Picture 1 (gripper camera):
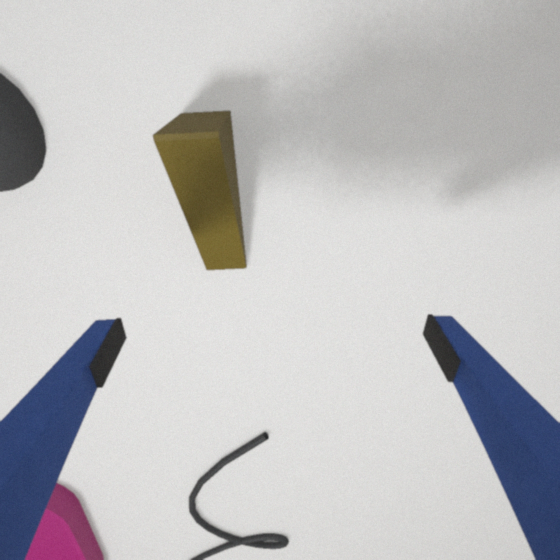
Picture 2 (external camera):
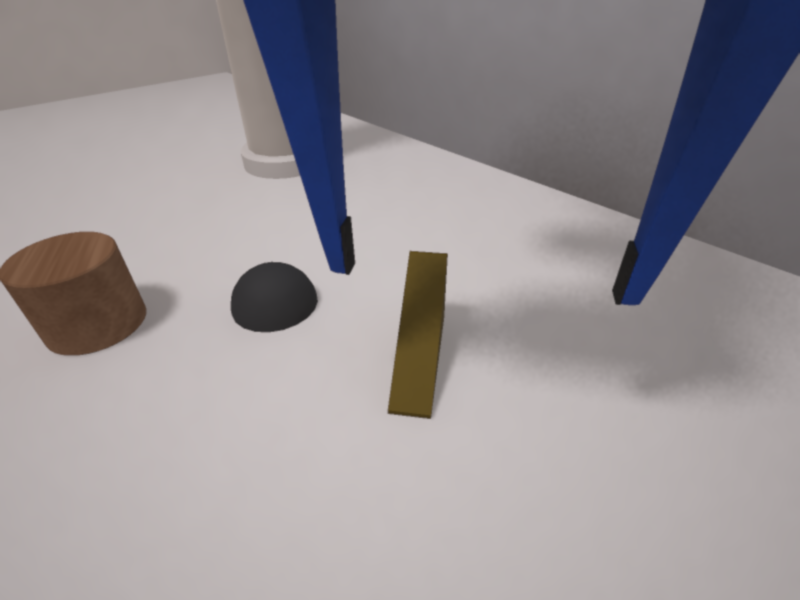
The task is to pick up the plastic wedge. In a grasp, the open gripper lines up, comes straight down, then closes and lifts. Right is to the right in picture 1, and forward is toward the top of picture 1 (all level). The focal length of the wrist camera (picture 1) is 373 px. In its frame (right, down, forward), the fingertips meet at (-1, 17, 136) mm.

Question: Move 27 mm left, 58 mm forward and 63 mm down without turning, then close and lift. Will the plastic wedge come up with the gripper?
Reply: Yes.
